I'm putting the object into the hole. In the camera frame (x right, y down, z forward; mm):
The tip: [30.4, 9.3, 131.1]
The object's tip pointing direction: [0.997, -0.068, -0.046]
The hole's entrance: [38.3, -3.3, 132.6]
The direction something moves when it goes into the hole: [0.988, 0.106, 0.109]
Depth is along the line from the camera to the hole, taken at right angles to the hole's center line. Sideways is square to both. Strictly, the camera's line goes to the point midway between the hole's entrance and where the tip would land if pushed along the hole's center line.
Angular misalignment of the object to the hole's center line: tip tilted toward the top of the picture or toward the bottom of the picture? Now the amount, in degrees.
Up, 10°

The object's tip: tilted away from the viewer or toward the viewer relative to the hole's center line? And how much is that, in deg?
Toward, 9°

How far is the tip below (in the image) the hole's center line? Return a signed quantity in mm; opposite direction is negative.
13.4

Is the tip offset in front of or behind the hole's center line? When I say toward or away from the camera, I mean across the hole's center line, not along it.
In front
